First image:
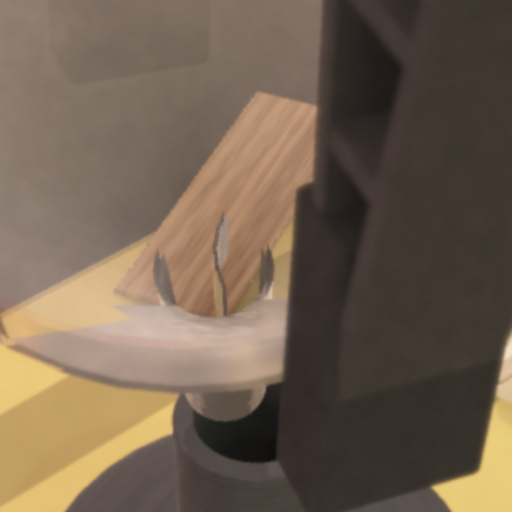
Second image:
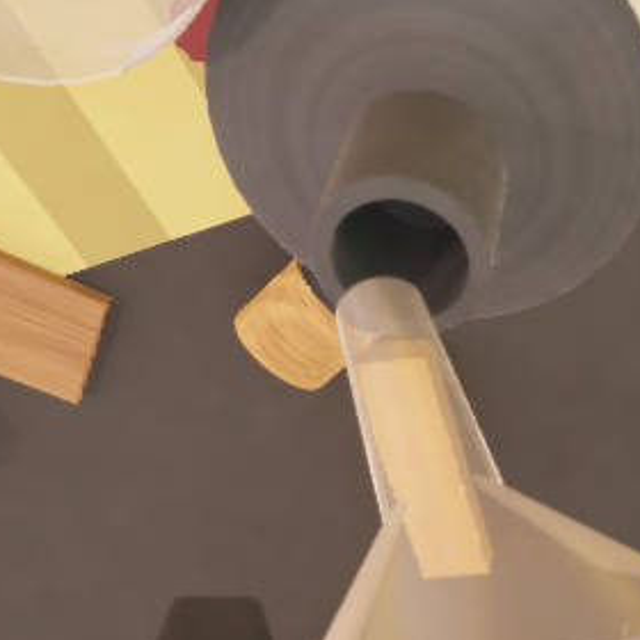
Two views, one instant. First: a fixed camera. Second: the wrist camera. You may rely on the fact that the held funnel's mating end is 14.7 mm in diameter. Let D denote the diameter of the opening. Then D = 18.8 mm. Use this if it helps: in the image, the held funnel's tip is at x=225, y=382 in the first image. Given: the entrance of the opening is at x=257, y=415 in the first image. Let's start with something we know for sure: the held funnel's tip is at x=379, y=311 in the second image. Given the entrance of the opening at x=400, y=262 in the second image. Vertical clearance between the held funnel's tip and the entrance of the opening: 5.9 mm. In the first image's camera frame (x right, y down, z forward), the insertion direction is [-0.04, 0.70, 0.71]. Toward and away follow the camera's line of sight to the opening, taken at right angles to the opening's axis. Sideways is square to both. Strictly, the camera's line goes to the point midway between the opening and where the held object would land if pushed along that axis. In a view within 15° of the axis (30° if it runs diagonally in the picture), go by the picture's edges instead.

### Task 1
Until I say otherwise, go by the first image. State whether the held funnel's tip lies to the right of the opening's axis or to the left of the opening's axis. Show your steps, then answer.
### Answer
Tip at x=225, y=382, opening at x=257, y=415
Gap along the axis ≈ 5.9 mm
Pushed straight in, it lands at x=225, y=411
Its miss has a component of 31.4 px left
Scale that way ≈ 6.9 px/mm
Offset = 31.4 / 6.9 = 4.6 mm
Answer: Left
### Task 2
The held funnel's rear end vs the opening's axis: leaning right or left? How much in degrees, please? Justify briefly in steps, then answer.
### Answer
Tip at x=225, y=382
50 mm back along its center line: x=208, y=212
If it were straight, that would be at x=216, y=87
The difference has a component of 9.4 px left
At about 8.62 px/mm, that's 9.4 / 8.62 = 1.1 mm
Its rear end leans asin(1.1 / 50) = 1° that way, so its tip points right
Answer: Left, 1°
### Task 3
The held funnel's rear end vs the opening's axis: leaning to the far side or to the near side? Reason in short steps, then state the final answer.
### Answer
If it were straight, the held funnel would be seen about 45° from end-on
It's seen about 23° from end-on
Its rear end leans 45 - 23 = 22° to the near side, so its tip points to the far side
Answer: Near side
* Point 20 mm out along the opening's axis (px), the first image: x=256, y=313
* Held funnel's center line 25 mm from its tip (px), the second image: x=425, y=448
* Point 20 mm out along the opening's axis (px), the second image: x=375, y=350
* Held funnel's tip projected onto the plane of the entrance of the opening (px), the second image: x=386, y=287
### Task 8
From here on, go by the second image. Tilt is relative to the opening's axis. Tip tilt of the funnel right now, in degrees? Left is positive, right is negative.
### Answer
+22°
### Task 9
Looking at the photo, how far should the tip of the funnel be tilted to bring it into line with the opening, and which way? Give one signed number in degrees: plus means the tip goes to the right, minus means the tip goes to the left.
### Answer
22°
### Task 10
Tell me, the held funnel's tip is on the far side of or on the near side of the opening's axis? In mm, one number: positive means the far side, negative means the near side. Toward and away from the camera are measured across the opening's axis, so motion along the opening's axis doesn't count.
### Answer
4.5
